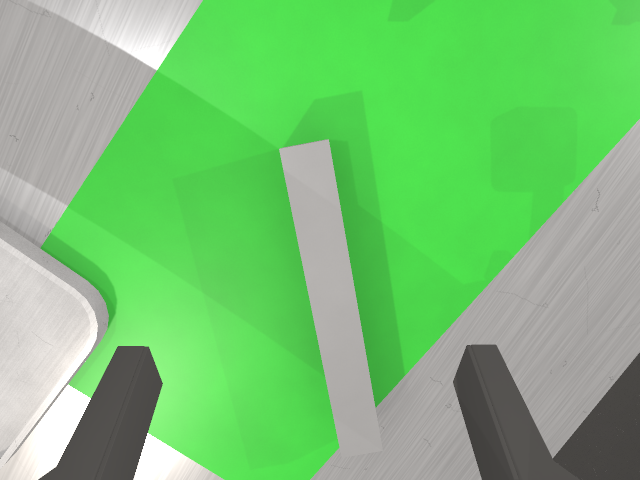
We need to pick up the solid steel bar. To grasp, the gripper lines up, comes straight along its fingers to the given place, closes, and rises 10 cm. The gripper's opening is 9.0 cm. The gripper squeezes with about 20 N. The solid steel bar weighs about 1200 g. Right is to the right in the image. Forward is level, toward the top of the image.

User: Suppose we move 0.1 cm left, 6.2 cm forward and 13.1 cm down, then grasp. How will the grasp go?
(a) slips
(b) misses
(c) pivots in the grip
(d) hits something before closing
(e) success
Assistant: c
